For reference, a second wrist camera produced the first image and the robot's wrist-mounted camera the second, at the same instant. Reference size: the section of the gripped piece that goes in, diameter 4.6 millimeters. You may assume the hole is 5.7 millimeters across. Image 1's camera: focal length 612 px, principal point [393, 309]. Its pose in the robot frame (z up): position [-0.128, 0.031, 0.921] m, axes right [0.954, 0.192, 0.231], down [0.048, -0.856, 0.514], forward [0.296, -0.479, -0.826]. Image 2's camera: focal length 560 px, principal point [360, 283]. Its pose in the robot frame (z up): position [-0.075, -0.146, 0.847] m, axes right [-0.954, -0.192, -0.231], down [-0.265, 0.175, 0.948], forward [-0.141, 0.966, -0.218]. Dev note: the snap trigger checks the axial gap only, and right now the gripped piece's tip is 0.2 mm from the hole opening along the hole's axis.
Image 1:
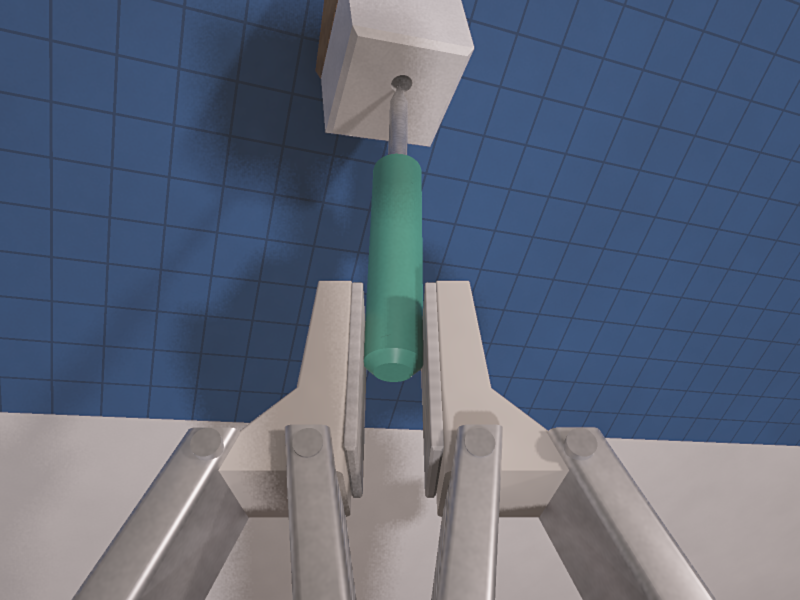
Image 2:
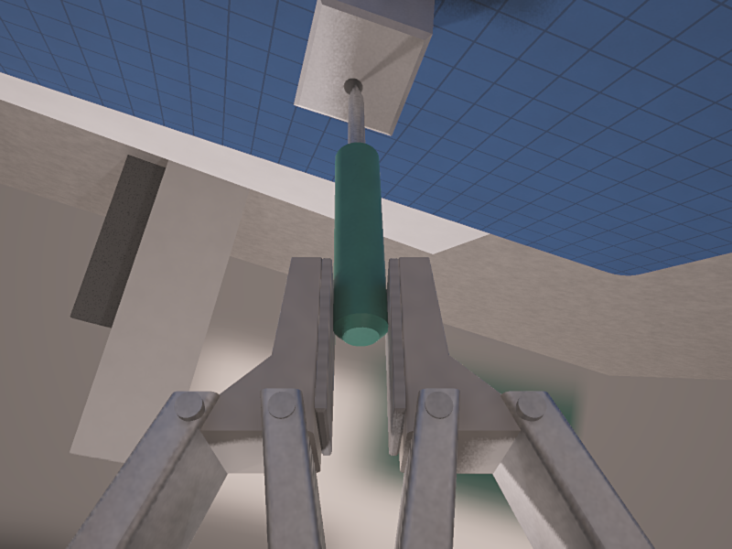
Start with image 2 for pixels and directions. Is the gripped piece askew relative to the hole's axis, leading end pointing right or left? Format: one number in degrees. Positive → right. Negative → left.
-8

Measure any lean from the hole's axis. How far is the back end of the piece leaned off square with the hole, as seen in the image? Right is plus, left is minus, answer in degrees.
8°

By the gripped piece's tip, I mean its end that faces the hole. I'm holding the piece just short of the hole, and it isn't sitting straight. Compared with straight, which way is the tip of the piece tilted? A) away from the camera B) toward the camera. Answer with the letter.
B

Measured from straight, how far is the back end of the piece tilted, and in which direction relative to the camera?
2°, away from the camera

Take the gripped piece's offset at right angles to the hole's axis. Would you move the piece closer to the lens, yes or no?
No
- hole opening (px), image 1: [401, 83]
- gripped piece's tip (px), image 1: [399, 86]
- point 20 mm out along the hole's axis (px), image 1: [411, 137]
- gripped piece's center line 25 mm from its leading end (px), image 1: [397, 150]
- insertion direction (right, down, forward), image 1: [-0.11, -0.86, 0.50]
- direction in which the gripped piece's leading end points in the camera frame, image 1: [0.02, -0.83, 0.56]
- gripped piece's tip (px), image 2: [355, 85]
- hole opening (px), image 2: [353, 87]
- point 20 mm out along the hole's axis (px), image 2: [344, 125]
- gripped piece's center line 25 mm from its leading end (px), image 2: [356, 140]
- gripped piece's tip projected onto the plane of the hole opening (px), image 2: [355, 85]
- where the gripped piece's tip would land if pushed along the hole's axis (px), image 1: [399, 86]

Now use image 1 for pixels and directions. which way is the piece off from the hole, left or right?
left

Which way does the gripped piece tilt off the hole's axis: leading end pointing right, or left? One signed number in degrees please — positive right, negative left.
7

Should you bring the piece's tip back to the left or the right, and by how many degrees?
The left, 7°
